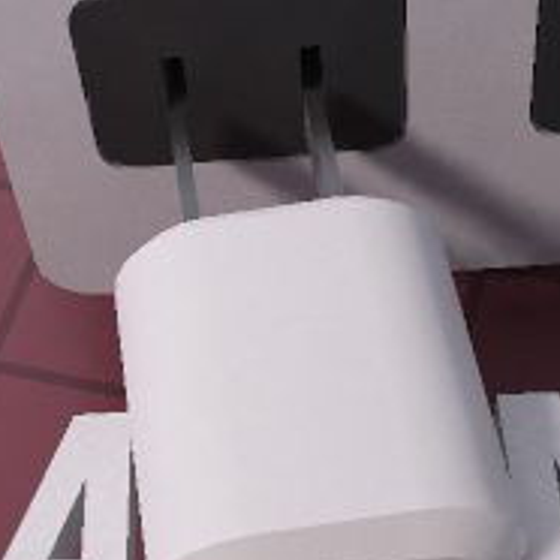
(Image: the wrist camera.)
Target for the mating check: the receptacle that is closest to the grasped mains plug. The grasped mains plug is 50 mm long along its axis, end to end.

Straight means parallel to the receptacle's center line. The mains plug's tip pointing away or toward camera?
toward
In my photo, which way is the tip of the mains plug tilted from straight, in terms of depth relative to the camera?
Toward the camera
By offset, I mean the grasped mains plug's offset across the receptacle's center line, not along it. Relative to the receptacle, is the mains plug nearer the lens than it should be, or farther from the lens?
Farther
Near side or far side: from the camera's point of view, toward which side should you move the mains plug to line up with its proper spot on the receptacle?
Near side
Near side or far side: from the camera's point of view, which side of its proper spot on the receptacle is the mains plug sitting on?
Far side
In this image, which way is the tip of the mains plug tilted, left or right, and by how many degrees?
Left, 7 degrees
